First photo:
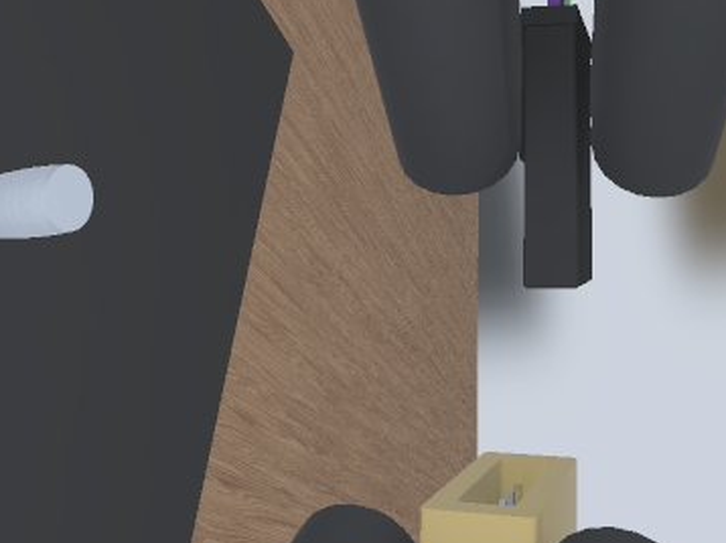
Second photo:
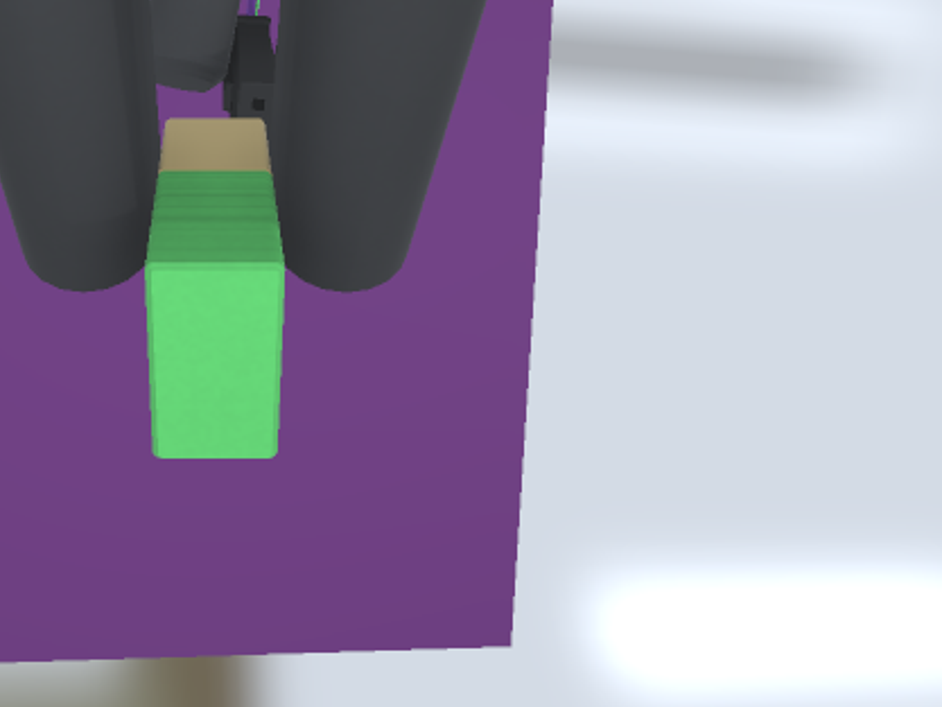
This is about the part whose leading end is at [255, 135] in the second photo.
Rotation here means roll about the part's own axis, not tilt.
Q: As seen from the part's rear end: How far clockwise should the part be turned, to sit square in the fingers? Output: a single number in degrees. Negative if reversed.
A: -8
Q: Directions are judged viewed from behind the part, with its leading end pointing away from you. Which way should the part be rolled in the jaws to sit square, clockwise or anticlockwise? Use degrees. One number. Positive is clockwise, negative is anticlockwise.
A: -8
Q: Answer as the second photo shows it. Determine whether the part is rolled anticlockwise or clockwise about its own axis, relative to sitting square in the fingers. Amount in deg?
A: 8 degrees anticlockwise
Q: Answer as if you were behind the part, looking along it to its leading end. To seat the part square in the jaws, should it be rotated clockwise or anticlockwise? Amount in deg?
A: 8 degrees anticlockwise
